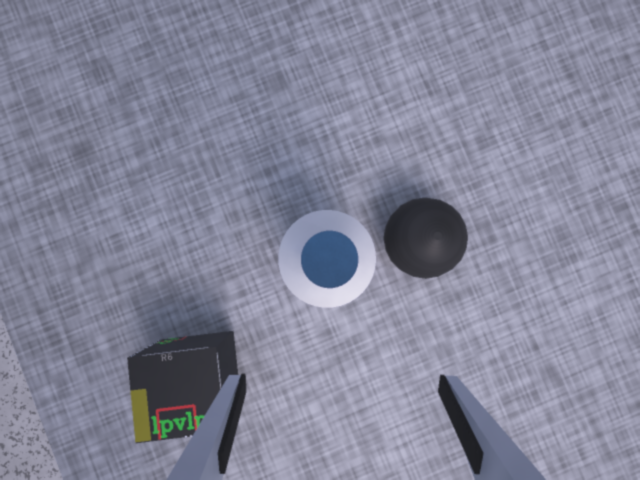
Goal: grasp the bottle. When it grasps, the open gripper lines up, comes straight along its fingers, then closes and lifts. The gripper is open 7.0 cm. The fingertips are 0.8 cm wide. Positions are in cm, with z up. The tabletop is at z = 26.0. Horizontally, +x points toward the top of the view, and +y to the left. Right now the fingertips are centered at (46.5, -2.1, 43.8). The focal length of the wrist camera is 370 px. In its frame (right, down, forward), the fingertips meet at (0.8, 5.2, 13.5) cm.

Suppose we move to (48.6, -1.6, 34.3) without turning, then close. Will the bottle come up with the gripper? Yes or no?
No

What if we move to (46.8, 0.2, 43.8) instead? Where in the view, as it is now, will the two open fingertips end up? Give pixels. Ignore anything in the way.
(183, 373) and (376, 374)

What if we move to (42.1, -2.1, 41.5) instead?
(255, 469) and (422, 470)
